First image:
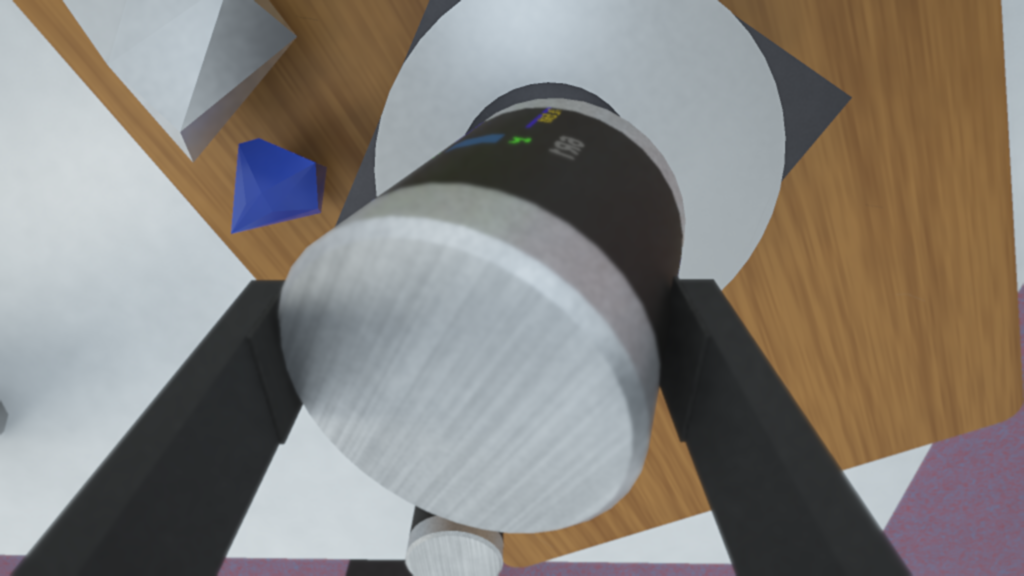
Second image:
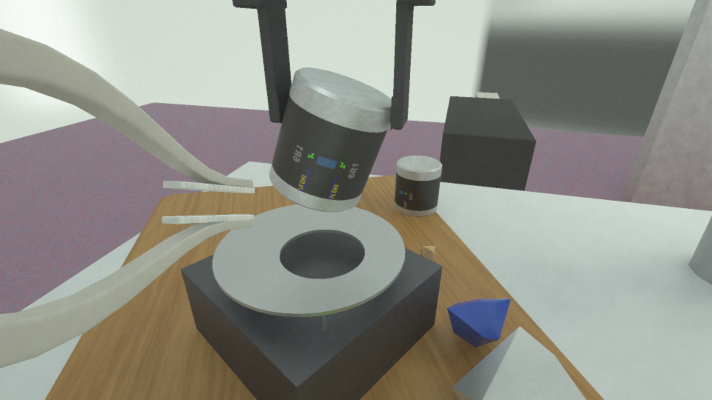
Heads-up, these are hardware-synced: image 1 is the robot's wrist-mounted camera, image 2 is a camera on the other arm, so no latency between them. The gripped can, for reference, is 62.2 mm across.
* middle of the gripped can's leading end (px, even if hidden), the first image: (559, 221)
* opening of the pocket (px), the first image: (546, 177)
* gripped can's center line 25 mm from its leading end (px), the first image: (530, 268)
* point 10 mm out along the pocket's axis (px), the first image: (547, 187)
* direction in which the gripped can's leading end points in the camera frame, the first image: [0.33, -0.51, 0.79]
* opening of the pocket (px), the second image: (322, 251)
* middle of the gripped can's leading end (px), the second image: (314, 186)
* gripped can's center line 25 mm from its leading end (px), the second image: (325, 154)
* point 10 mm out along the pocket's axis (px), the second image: (322, 240)
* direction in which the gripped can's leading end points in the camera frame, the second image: [-0.33, 0.82, 0.46]
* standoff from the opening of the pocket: 58.2 mm
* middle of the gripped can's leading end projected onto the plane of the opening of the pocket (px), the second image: (318, 257)
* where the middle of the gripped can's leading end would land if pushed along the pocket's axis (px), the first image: (548, 155)
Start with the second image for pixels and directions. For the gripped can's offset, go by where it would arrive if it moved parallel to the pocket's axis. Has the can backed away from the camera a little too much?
No
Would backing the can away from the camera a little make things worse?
No
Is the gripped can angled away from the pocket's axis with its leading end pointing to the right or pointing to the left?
left
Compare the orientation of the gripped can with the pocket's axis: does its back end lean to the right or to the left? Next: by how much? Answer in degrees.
19° right
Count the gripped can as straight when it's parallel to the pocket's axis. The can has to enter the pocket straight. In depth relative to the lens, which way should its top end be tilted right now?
Away from the lens
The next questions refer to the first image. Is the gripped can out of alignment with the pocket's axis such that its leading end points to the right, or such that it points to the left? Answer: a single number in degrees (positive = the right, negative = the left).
19
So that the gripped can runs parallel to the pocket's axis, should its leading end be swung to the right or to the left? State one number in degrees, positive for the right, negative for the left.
-19
